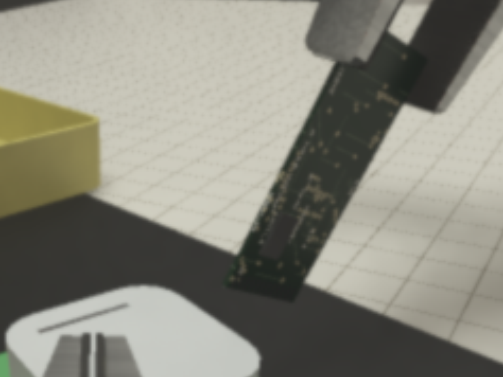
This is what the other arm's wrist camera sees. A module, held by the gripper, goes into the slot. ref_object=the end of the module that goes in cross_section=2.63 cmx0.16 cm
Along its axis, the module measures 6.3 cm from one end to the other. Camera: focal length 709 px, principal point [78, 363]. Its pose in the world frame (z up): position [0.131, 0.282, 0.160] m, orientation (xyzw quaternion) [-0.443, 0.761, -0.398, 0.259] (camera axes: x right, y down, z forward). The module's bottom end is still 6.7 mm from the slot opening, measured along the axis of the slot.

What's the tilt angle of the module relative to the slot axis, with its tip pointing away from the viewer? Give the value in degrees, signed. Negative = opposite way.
-13
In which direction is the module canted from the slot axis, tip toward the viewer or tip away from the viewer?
Toward
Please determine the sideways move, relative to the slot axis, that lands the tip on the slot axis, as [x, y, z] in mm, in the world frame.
[23.5, 37.1, 0.0]
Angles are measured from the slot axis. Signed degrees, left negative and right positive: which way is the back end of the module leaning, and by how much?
+23°
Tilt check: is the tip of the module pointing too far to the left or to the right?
left
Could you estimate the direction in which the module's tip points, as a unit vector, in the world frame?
[0.06, 0.44, -0.90]
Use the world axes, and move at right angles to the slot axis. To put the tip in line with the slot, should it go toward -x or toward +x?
+x
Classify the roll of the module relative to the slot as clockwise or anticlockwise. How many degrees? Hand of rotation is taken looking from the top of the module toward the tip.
Anticlockwise, 1°
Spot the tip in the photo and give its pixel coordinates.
[258, 294]
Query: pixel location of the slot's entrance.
[84, 317]
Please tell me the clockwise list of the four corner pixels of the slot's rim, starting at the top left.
[36, 330], [126, 302], [130, 306], [40, 333]
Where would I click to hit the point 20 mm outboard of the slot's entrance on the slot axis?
[81, 247]
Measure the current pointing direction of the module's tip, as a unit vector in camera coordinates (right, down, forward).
[-0.38, 0.85, 0.37]
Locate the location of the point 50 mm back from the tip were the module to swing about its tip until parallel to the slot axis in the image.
[281, 85]
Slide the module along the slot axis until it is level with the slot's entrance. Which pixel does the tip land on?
[256, 317]
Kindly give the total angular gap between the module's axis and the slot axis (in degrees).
26°
